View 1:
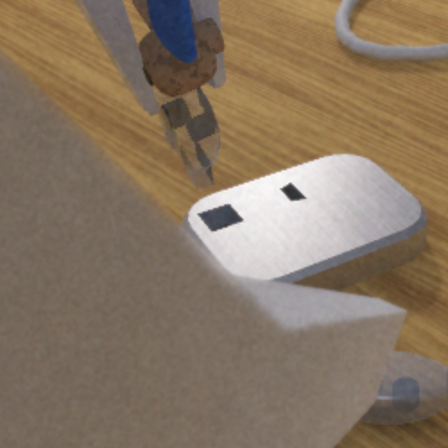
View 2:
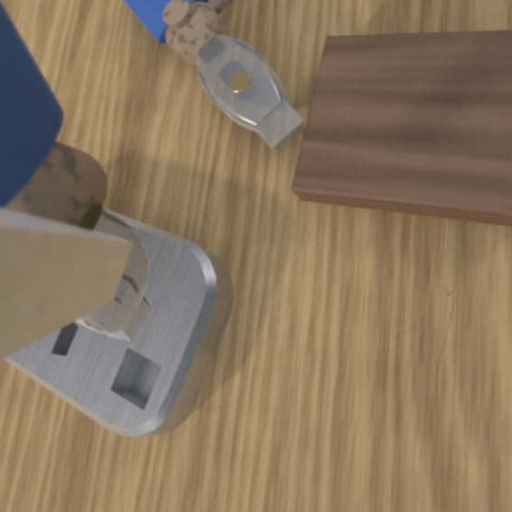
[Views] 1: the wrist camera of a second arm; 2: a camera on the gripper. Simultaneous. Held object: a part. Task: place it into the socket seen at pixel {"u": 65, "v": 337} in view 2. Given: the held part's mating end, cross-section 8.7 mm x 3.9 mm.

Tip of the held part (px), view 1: (197, 176)
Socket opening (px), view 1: (292, 192)
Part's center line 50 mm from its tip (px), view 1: (170, 17)
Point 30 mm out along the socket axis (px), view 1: (288, 93)
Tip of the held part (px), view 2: (132, 320)
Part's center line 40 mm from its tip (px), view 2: (36, 192)
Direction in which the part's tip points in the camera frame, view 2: [0.25, 0.54, 0.81]
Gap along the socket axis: 24 mm
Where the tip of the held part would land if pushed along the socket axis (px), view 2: (198, 337)
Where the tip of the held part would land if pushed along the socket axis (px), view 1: (206, 256)
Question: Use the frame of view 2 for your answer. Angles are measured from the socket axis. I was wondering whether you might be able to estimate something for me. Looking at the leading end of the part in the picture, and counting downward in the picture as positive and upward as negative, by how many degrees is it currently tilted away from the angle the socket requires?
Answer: +16°
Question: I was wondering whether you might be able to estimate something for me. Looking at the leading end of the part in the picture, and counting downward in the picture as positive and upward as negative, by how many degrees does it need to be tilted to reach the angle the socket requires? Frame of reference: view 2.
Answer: -16°
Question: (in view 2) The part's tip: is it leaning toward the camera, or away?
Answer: away
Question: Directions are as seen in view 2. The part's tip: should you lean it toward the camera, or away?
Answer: toward
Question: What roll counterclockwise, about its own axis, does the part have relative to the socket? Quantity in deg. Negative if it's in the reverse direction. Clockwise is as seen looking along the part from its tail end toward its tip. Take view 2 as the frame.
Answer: 0
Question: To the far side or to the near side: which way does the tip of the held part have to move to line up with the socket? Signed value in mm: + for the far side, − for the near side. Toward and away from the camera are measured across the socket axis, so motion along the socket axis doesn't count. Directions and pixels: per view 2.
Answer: 33
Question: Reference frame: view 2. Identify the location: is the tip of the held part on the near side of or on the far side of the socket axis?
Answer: Near side
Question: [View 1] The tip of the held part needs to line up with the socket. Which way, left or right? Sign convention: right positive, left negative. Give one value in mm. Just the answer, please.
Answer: 23
